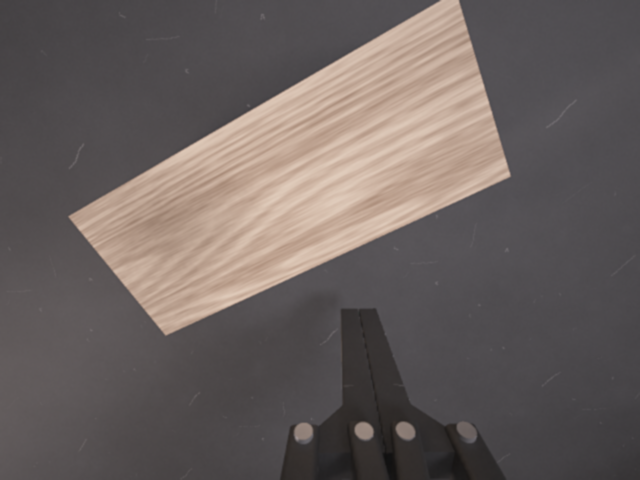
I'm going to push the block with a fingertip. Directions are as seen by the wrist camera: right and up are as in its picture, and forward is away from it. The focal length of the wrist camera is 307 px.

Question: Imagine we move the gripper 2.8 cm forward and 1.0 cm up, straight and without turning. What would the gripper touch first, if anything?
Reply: Nothing

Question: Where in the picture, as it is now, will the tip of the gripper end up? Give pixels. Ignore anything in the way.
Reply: [352, 285]

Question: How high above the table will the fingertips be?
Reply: 0.5 cm

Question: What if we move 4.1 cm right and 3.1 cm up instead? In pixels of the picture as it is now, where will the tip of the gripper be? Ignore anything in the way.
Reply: [452, 247]

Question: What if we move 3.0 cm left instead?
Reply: [290, 318]

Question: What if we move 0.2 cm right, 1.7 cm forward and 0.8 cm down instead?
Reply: [357, 324]

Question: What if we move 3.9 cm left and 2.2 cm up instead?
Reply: [269, 268]

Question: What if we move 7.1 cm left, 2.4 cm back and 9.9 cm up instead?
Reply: [170, 59]
